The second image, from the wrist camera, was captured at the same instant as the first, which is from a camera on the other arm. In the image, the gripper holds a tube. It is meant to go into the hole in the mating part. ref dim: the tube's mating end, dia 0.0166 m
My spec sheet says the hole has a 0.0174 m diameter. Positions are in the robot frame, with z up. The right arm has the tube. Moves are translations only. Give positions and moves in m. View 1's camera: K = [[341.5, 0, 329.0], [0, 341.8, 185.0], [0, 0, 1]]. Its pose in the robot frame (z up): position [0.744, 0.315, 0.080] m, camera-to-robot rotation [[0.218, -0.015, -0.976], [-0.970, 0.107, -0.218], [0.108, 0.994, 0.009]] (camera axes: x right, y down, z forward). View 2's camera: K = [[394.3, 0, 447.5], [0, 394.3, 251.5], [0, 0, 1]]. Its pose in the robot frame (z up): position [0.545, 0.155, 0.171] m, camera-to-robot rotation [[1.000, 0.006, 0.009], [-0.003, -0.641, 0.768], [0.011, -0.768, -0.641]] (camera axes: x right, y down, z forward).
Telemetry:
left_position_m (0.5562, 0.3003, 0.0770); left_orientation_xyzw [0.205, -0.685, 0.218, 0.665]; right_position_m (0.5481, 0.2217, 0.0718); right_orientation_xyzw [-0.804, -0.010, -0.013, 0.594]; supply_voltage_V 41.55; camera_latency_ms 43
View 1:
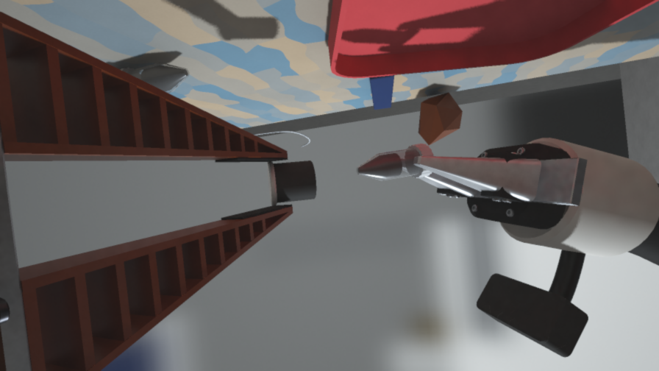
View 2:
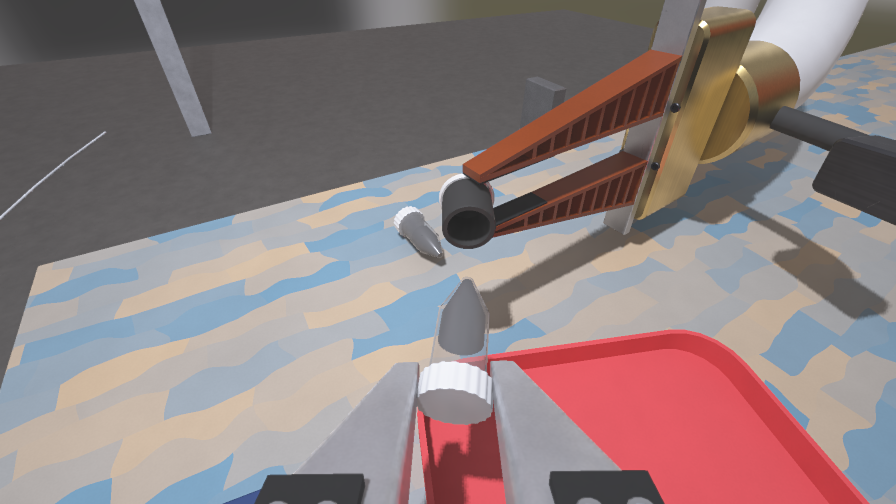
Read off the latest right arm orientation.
[-0.804, -0.010, -0.013, 0.594]
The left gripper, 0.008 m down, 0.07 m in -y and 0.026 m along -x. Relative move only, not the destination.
(-0.0260, -0.0700, -0.0080)
